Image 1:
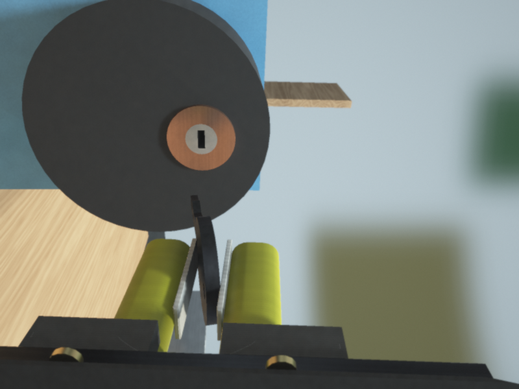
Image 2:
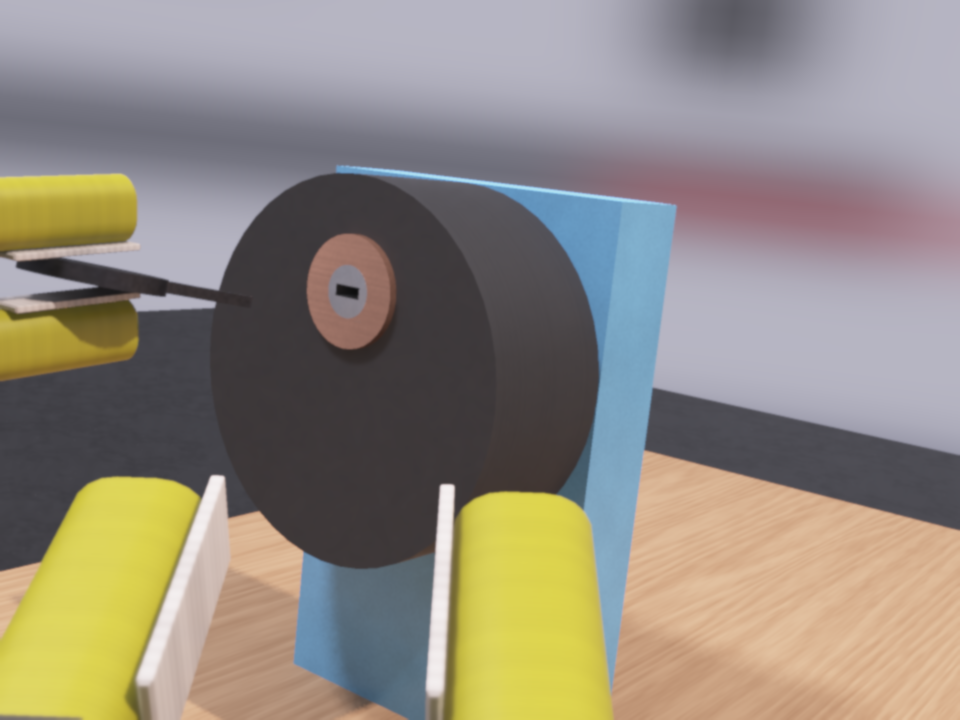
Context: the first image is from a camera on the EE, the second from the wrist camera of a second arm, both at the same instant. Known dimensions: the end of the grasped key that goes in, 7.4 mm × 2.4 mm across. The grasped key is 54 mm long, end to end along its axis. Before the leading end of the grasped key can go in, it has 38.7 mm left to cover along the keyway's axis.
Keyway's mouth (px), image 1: (201, 139)
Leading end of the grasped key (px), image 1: (194, 197)
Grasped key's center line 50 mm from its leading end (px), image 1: (211, 293)
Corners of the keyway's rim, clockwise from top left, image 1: (197, 130), (204, 130), (205, 148), (198, 148)
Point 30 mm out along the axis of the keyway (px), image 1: (196, 168)
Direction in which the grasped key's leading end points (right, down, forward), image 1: [-0.23, -0.47, 0.85]
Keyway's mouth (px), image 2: (347, 291)
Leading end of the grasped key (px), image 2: (248, 301)
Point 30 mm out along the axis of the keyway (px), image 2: (256, 294)
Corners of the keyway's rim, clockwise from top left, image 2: (336, 283), (359, 288), (358, 300), (335, 295)
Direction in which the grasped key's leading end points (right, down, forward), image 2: [0.59, 0.10, 0.80]
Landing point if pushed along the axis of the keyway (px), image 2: (368, 297)
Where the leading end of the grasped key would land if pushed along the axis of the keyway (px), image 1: (201, 155)
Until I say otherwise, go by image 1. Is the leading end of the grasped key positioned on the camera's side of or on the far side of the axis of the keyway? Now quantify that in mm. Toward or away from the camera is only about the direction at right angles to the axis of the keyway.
Far side, 7 mm
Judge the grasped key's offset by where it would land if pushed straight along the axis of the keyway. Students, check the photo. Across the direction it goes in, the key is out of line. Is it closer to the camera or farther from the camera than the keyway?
Farther
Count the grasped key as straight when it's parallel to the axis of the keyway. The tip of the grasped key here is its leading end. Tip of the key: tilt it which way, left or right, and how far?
9° to the right
